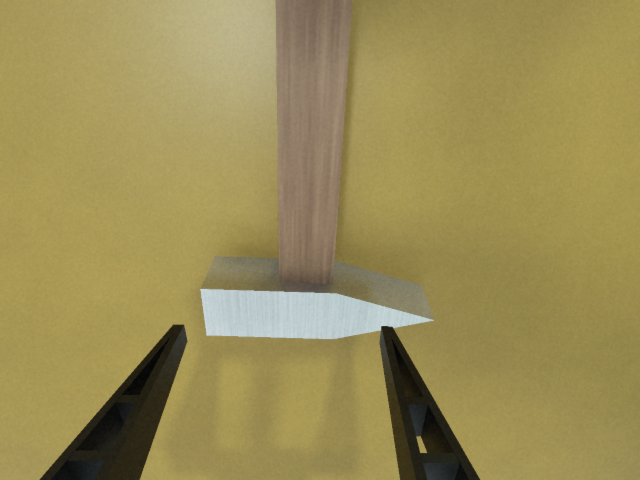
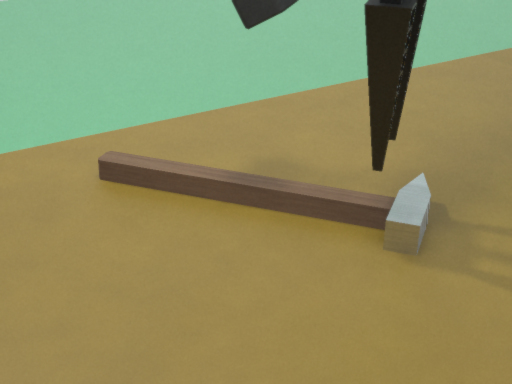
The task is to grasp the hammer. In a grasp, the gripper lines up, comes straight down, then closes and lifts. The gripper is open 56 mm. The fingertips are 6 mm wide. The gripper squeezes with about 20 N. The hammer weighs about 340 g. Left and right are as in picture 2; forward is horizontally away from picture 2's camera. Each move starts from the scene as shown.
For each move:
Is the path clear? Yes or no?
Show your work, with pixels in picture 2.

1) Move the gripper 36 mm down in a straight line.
Path of the gripper's tip: [384, 153] to [380, 200]
Height above the table: 56 mm to 20 mm
Nothing is in the way.
Answer: Yes

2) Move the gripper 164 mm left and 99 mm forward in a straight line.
Path of the gripper's tip: [384, 153] to [163, 102]
Height above the table: 56 mm to 56 mm
Nothing is in the way.
Answer: Yes
